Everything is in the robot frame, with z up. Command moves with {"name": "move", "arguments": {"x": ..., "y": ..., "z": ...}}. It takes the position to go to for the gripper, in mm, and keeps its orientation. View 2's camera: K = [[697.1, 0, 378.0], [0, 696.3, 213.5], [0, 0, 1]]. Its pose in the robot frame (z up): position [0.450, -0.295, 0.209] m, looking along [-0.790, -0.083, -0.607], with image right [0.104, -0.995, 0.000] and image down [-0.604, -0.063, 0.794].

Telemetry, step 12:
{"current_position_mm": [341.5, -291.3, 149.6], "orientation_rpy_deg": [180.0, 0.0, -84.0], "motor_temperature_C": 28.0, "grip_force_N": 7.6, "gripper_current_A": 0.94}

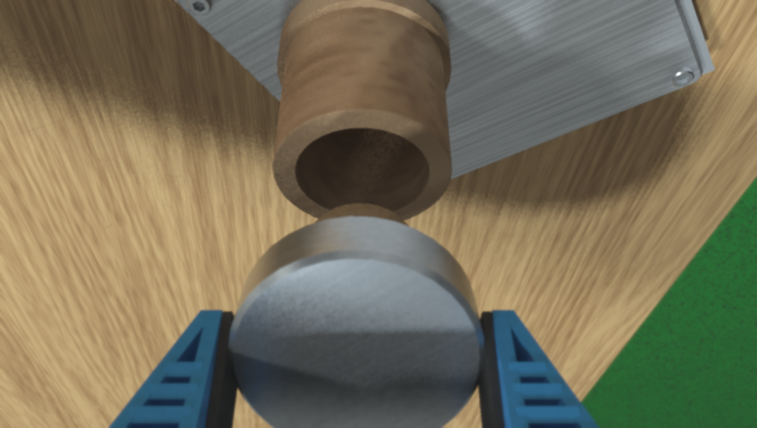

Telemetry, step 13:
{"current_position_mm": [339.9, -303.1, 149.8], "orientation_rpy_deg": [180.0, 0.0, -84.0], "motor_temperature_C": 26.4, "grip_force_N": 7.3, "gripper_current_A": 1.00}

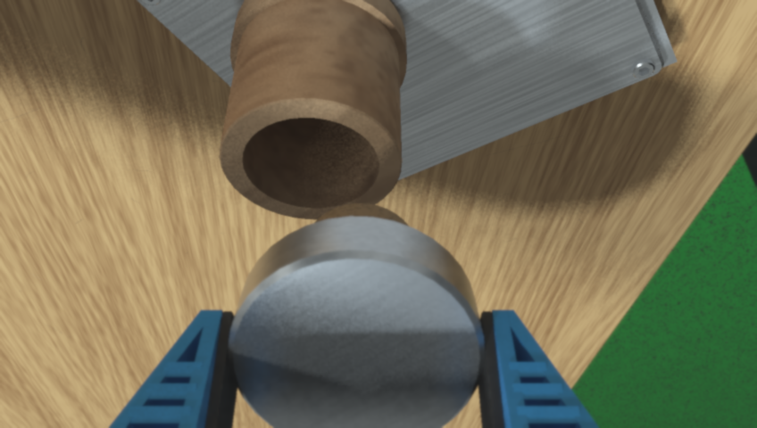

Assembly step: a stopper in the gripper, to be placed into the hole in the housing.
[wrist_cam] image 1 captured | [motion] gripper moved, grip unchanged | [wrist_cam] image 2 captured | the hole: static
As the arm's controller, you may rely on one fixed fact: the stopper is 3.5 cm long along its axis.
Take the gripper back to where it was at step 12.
{"name": "move", "arguments": {"x": 341.5, "y": -291.3, "z": 149.6}}
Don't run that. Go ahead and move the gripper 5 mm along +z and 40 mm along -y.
{"name": "move", "arguments": {"x": 339.9, "y": -343.1, "z": 154.8}}
